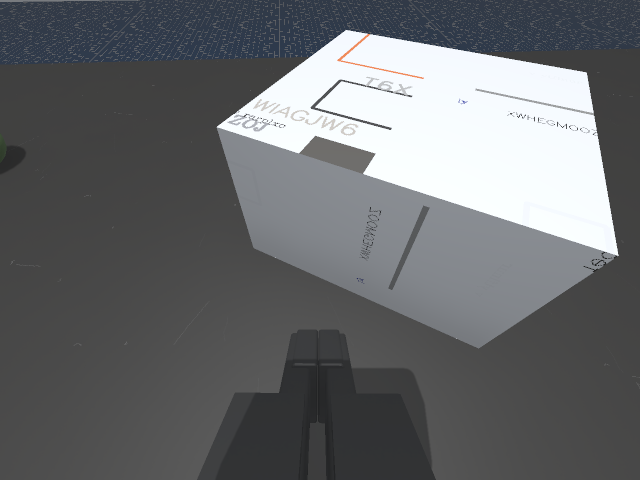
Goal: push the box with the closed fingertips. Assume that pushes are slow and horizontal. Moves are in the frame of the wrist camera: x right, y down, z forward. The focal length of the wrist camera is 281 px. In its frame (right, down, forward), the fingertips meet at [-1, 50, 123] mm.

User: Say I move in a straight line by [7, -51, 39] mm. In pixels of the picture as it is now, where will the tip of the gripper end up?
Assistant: [329, 237]

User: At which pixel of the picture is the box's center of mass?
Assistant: [403, 168]

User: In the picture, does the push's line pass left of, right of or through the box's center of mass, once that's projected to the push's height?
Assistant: Left of it

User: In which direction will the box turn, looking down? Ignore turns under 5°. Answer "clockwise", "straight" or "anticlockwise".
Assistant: clockwise

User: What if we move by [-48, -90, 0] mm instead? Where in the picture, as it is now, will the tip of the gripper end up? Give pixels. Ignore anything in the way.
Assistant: [207, 146]

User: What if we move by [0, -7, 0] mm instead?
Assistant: [318, 337]

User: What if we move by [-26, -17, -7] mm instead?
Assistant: [254, 319]
